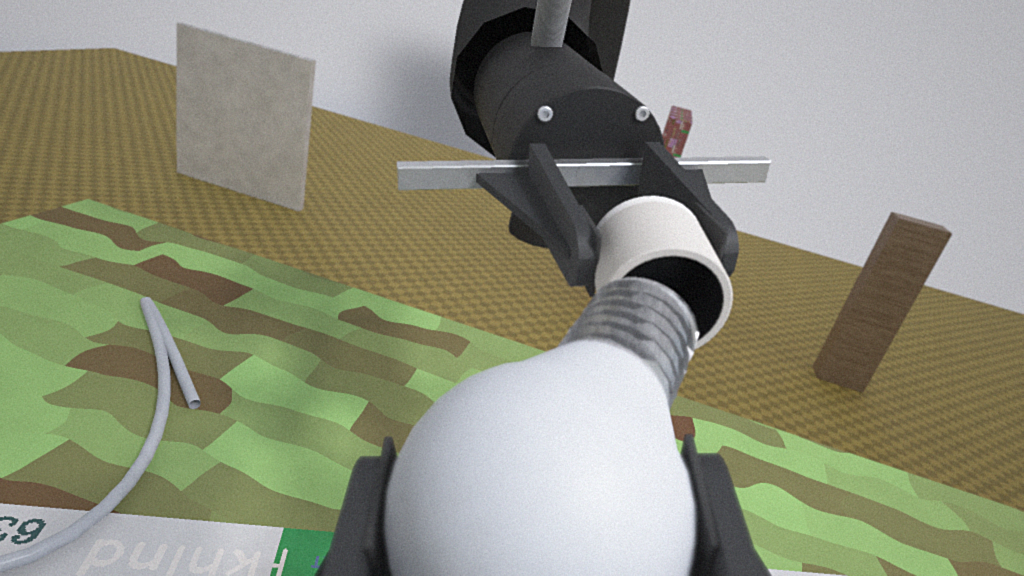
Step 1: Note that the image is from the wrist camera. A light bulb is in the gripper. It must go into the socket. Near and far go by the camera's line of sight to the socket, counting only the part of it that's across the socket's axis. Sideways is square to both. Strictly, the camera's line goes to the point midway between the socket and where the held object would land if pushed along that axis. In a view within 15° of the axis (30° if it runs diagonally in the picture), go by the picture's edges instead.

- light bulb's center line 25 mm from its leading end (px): [604, 392]
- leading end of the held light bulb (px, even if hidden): [642, 323]
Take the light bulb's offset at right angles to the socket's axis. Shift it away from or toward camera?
Away
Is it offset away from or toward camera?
Toward
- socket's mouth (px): [666, 305]
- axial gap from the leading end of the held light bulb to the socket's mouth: 8.4 mm
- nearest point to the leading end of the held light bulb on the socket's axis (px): [673, 325]
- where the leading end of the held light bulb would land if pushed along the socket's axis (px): [636, 304]
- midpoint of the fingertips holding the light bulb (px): [537, 466]
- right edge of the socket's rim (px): [722, 289]
